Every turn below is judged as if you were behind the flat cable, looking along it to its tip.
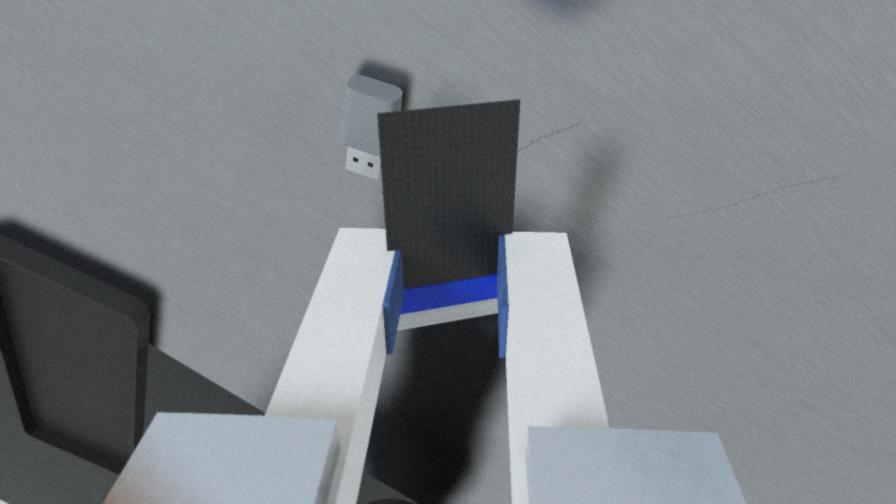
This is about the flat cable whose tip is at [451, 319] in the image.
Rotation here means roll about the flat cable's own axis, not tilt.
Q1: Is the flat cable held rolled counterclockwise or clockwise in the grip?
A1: Counterclockwise

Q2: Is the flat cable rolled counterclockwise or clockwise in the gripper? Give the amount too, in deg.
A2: Counterclockwise, 17.9°
